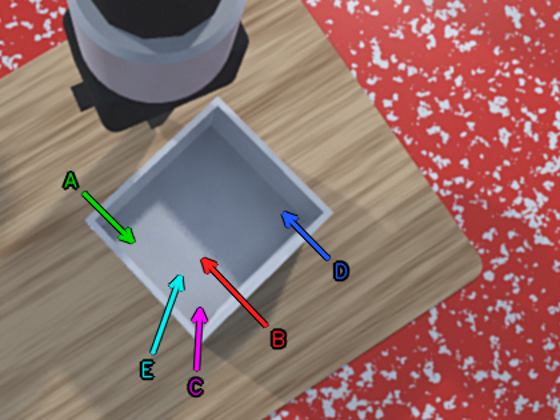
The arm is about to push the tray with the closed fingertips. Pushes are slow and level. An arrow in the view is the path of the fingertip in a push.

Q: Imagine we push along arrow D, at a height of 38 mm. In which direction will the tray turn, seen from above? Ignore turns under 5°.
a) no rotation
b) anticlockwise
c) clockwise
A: b
